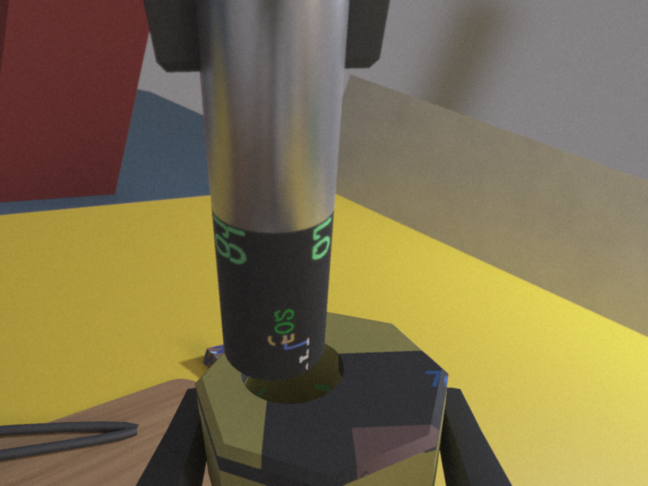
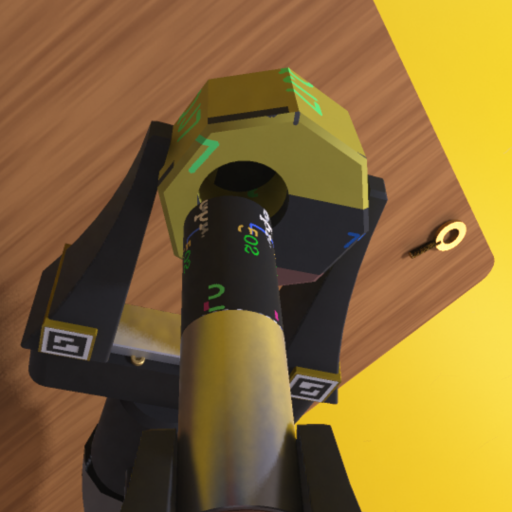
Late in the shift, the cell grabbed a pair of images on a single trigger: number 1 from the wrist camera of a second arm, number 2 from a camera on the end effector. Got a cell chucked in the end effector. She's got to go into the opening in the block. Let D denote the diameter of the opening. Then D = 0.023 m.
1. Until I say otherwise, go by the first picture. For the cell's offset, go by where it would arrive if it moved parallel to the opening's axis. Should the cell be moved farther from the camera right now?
Yes
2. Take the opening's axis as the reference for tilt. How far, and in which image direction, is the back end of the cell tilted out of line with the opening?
3° to the right
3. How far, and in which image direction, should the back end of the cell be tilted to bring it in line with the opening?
3° to the left
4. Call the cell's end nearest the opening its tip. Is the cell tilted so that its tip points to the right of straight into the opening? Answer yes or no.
no
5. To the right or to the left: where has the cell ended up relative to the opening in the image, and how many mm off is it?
To the left, 3.6 mm
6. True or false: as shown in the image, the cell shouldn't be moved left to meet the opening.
True
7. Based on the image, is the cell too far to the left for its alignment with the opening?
Yes
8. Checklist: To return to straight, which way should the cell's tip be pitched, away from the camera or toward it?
The tip should be pitched 9° toward the camera.
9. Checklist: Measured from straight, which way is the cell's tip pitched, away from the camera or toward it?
The tip is pitched 9° away from the camera.
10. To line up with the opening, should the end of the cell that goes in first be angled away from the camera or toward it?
toward
